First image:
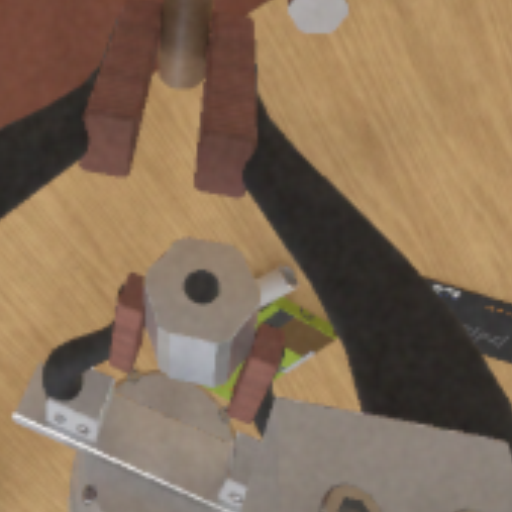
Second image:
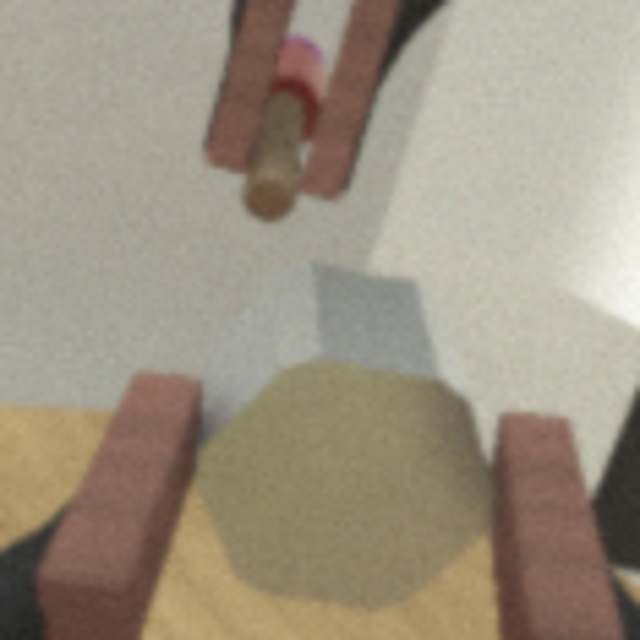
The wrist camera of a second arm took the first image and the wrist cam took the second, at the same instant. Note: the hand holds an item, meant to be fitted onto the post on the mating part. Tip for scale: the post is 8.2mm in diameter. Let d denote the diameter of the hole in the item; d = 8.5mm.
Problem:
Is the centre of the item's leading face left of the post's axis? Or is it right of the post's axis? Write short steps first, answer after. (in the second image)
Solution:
Leading end at x=335, y=379, post at x=268, y=198
Gap along the axis ≈ 62.9 mm
Pushed straight on, it lands at x=338, y=194
Its miss has a component of 68.9 px right
Scale that way ≈ 6.76 px/mm
Offset = 68.9 / 6.76 = 10.2 mm
Answer: right
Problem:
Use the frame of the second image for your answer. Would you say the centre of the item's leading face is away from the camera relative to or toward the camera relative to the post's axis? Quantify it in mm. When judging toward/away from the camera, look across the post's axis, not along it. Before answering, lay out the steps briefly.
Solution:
The second image: leading end at x=335, y=379, post at x=268, y=198
The first image: leading end at x=201, y=286, post at x=180, y=78
Let g be the gap along the axis, d the offset away from the second image's camera, and s the offset to the right in the second image
s ≈ 10.2 mm
In the second image it looks 17.1 mm out along the axis: 0.31 g + 0.95 d - 0.08 s = 17.1
In the first image it looks 47.4 mm out along the axis: 0.71 g - 0.69 d + 0.16 s = 47.4
Solving: g = 62.9 mm, d = -1.7 mm
Answer: 1.7 mm toward
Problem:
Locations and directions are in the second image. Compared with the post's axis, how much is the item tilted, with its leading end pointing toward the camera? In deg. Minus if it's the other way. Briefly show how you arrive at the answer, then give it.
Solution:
Leading end at x=335, y=379
20 mm back along its center line: x=346, y=480
If it were straight, that would be at x=333, y=476
The difference has a component of 3.2 px away from the camera
At about 9.6 px/mm, that's 3.2 / 9.6 = 0.3 mm
Its back end leans asin(0.3 / 20) = 1° that way, so its leading end points toward the camera
Answer: +1
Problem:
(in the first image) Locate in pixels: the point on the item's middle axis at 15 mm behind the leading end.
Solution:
x=200, y=318
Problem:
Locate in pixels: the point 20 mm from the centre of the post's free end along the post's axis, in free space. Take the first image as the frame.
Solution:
x=173, y=150
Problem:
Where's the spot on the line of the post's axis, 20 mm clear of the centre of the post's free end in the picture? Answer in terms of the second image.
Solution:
x=260, y=244
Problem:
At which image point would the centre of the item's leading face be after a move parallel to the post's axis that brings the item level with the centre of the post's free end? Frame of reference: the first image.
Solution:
x=234, y=99
